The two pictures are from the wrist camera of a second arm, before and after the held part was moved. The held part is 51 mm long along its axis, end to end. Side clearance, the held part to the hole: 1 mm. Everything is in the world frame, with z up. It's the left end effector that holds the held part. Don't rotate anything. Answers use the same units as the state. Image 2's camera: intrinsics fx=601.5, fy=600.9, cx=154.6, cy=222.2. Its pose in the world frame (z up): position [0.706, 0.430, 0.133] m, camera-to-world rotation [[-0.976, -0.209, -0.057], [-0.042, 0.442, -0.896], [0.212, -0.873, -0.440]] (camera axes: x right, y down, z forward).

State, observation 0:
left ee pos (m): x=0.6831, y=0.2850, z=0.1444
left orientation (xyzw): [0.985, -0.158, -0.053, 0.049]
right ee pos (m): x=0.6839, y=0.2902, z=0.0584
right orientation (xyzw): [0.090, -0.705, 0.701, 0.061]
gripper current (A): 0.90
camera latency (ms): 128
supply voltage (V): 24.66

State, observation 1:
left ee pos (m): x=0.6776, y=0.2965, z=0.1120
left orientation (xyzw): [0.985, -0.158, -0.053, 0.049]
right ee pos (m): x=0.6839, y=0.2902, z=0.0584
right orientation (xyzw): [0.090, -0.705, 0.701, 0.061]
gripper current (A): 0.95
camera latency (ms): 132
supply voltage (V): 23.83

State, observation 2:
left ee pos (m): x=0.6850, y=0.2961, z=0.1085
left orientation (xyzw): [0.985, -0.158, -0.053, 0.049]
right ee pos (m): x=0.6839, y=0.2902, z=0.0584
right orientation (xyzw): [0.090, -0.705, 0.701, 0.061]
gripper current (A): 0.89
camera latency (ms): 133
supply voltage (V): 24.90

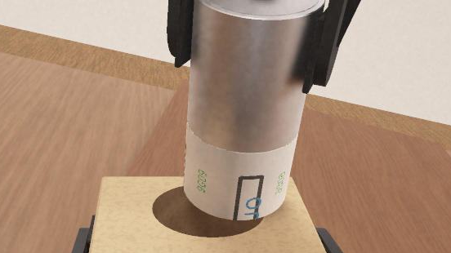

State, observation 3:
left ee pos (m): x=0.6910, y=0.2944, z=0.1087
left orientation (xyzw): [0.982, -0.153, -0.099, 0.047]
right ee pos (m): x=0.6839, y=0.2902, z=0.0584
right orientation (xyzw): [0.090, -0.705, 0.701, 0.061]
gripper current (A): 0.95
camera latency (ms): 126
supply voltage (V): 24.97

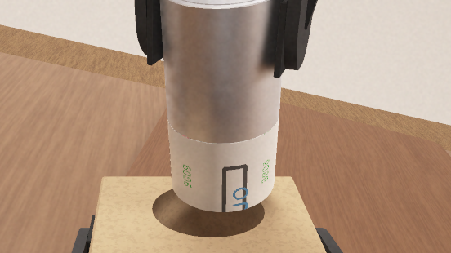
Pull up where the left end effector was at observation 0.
x=0.6831, y=0.2850, z=0.1444

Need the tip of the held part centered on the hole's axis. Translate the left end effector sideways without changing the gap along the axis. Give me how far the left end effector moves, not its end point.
x=0.0035, y=0.0063, z=-0.0012
